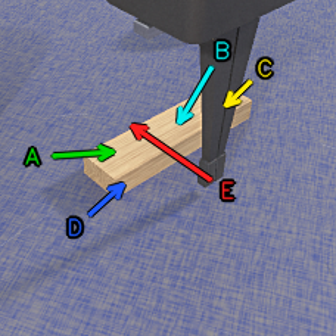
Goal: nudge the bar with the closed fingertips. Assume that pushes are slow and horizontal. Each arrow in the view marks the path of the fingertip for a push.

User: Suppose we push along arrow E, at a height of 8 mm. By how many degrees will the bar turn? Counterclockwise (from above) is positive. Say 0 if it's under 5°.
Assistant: -36
